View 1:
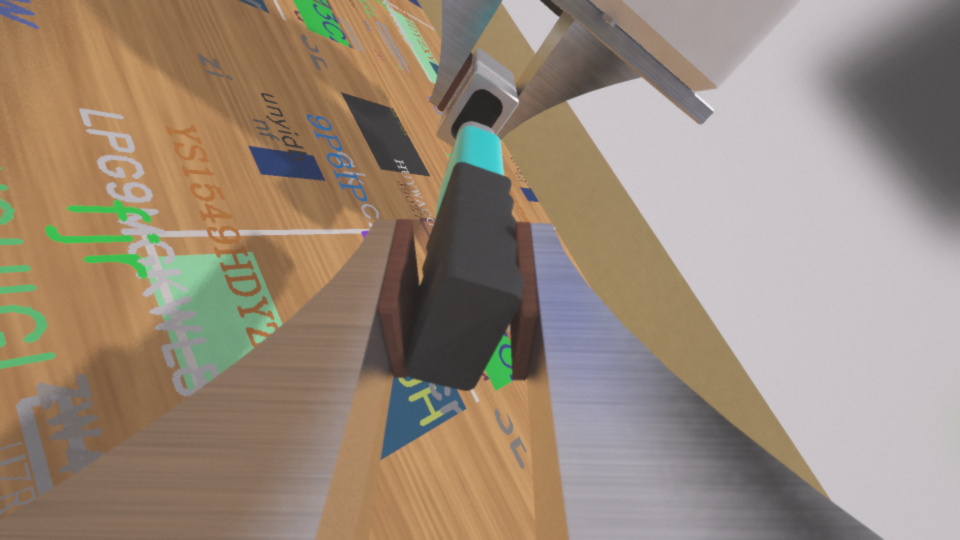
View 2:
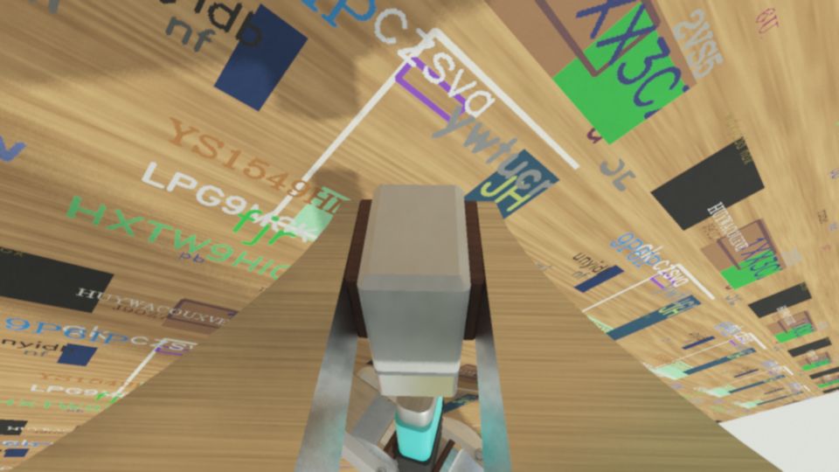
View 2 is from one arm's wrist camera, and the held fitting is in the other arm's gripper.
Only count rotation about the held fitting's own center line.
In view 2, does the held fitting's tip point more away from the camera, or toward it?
toward
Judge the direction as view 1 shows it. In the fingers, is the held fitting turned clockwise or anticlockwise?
clockwise
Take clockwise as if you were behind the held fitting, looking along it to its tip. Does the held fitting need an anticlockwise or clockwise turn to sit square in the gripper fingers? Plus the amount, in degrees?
anticlockwise, 19 degrees
